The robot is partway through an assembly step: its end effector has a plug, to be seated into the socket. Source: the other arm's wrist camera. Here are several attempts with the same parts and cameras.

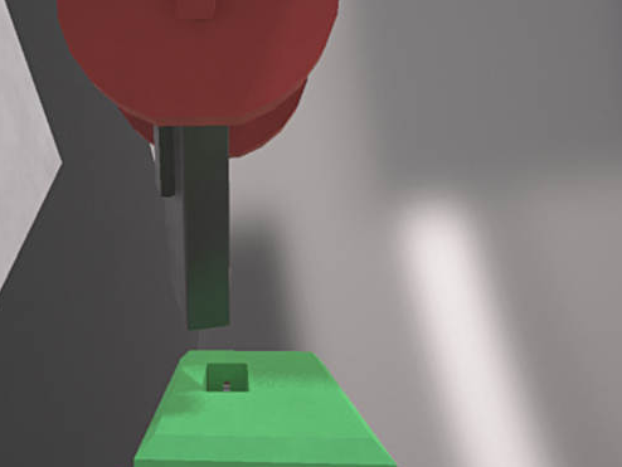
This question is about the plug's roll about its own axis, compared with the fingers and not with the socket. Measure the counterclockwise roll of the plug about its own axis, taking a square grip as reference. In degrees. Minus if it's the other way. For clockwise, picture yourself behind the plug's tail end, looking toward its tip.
15
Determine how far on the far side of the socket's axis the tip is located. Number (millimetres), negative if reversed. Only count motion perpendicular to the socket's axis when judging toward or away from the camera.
-2.9
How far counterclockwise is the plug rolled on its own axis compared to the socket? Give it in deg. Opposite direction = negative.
15
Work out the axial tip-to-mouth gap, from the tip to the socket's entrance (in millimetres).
8.8 mm

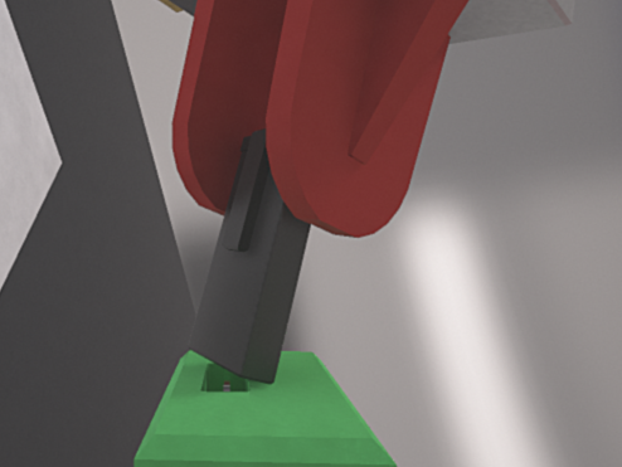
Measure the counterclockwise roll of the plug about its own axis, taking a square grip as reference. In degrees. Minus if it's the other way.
-14
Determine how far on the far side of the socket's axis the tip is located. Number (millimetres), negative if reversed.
0.2
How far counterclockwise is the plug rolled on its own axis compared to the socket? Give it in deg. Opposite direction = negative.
29
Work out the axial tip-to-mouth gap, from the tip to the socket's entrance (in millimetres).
1.0 mm

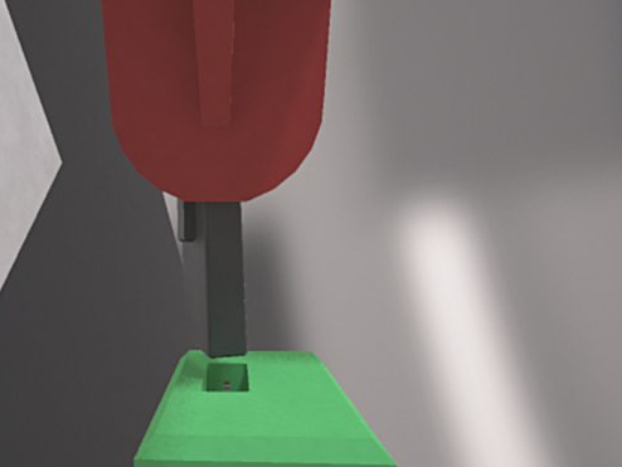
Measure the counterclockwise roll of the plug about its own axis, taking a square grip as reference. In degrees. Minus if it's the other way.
17
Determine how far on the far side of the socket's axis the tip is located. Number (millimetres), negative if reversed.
4.2
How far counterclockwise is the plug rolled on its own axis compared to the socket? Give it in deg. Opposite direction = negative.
17
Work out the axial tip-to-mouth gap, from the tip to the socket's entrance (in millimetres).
2.4 mm

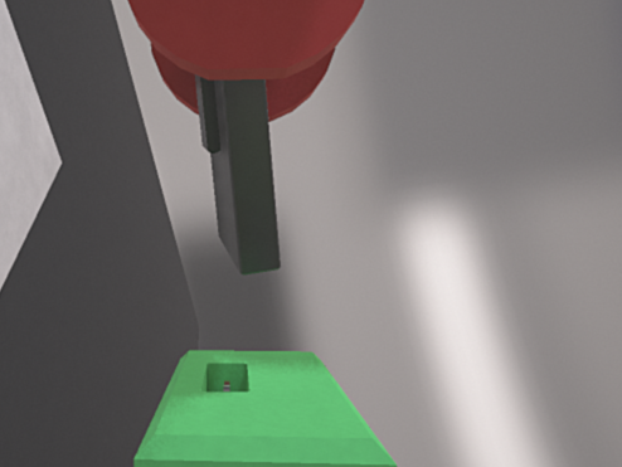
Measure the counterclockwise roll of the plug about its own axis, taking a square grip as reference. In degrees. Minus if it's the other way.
10
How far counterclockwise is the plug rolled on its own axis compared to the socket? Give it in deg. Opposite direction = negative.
11
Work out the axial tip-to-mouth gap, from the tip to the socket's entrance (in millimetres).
13.5 mm

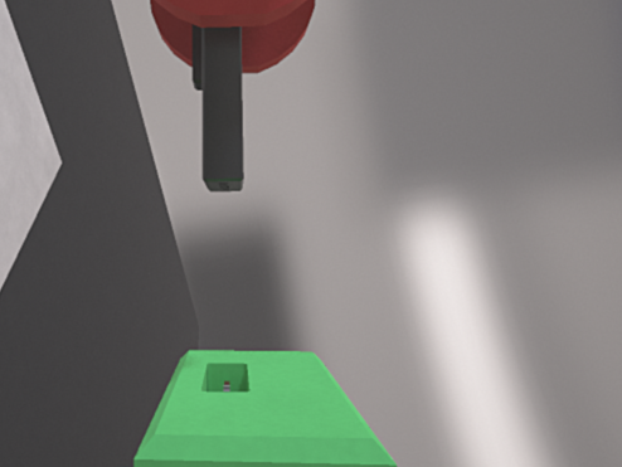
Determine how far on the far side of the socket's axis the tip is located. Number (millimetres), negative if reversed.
0.0
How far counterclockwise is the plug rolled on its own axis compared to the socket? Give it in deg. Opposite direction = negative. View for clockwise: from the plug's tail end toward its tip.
0
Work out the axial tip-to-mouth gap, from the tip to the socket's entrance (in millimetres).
21.0 mm
